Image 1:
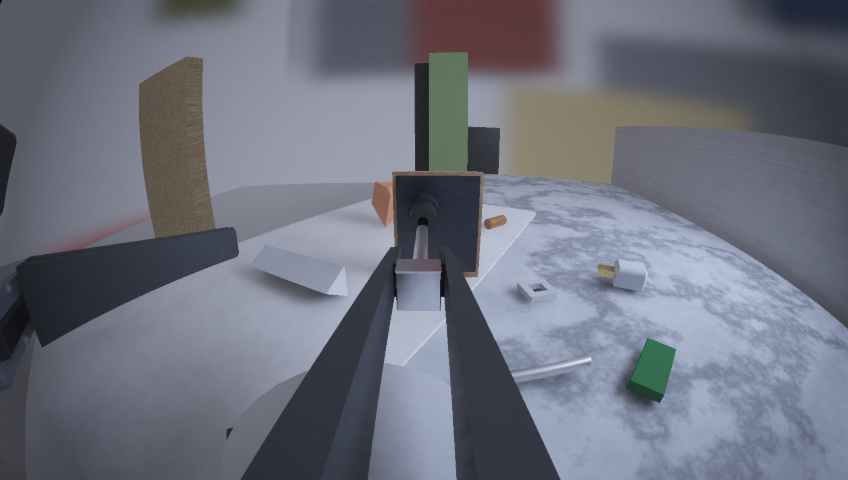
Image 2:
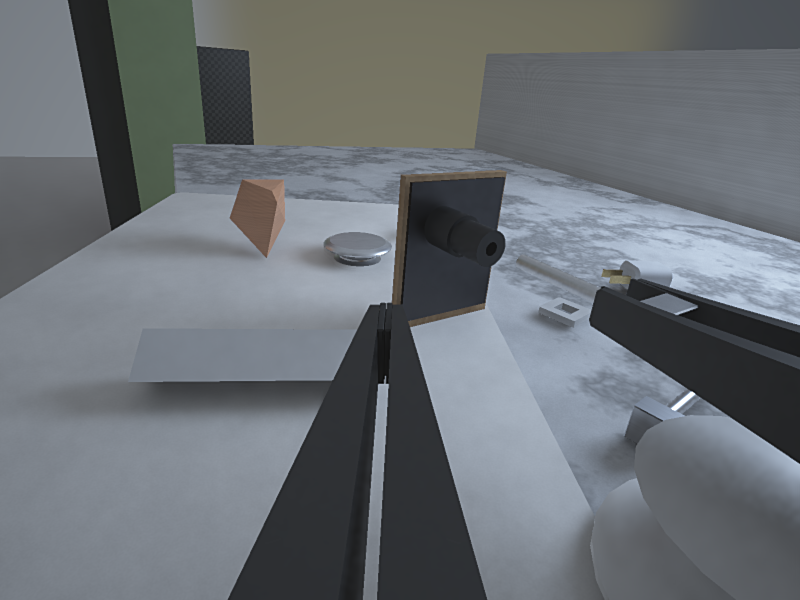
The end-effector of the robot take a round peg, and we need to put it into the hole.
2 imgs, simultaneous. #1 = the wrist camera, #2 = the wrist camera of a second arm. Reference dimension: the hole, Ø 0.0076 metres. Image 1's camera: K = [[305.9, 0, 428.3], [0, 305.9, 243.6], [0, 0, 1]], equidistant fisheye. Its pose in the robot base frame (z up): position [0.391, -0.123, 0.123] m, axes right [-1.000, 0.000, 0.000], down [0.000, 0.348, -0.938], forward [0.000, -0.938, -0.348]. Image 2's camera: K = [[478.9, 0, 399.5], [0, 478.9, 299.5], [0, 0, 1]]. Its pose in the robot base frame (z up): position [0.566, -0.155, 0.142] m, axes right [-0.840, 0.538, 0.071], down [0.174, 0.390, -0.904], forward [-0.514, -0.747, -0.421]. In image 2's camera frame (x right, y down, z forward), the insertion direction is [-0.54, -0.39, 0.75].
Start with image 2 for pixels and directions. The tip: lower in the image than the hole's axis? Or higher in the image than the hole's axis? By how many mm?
higher, 0.7 mm

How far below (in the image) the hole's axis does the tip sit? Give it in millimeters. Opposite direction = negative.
-0.7

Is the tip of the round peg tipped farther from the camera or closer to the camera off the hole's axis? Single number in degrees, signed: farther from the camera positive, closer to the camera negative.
0
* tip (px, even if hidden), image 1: (422, 230)
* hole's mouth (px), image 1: (422, 222)
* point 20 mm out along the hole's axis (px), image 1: (422, 231)
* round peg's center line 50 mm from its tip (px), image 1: (420, 262)
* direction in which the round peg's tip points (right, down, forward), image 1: [0.00, -0.35, 0.94]
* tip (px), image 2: (520, 260)
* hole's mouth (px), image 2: (491, 249)
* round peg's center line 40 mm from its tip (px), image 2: (589, 292)
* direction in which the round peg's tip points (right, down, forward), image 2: [-0.54, -0.39, 0.75]
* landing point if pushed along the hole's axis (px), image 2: (491, 247)
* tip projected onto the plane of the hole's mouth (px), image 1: (422, 221)
